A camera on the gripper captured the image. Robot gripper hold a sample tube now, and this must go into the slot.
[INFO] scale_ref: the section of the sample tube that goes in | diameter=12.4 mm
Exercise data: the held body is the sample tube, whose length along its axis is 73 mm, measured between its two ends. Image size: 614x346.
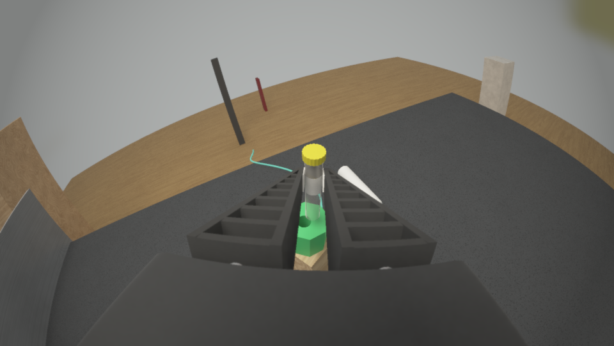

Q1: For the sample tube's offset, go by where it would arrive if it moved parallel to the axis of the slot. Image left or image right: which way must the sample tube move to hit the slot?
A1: Image left
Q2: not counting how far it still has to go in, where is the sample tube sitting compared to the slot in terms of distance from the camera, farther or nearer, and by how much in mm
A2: nearer, 1.8 mm
